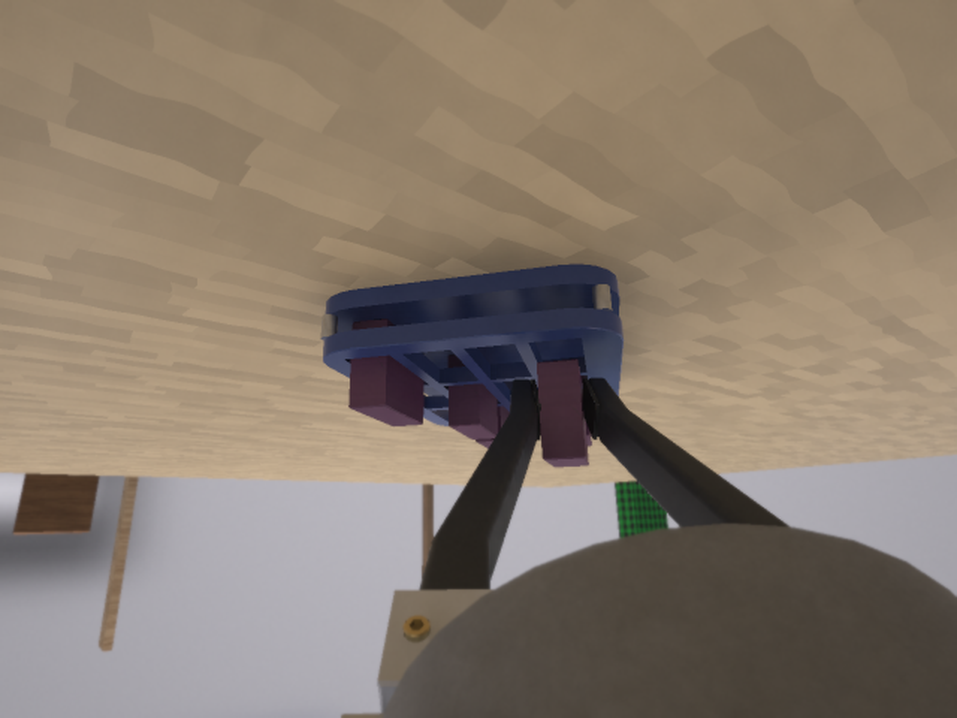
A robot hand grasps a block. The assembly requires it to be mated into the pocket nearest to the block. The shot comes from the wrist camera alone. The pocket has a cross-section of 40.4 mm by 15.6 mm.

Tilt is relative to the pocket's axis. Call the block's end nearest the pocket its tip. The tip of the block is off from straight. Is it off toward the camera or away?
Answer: toward
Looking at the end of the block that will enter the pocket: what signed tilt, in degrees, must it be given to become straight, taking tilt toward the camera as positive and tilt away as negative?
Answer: -2°
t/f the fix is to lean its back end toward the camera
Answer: true
